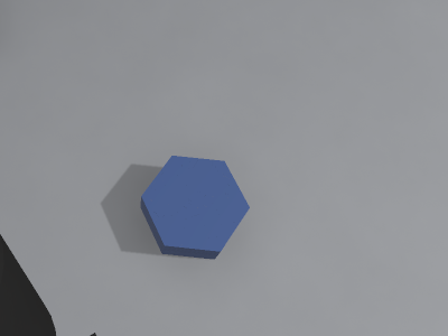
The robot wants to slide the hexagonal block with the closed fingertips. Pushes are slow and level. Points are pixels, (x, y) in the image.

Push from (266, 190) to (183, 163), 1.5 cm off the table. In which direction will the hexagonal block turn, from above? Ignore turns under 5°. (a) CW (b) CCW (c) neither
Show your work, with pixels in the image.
In the image, it goes mostly left.
The center of mass is at (193, 207).
The push's line passes above the center of mass.
Pushing left, above the center of mass, turns it counterclockwise.
Answer: b
